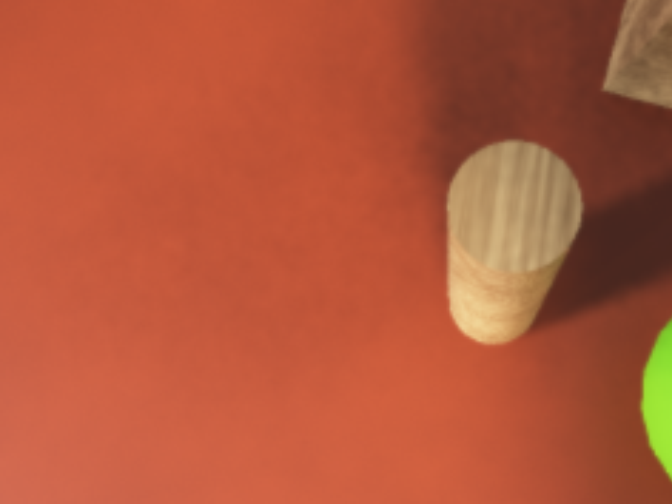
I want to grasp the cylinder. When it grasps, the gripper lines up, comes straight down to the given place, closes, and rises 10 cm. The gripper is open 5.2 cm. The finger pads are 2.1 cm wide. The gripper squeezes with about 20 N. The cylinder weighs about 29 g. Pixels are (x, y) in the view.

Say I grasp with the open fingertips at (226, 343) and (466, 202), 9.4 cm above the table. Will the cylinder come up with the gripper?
No.
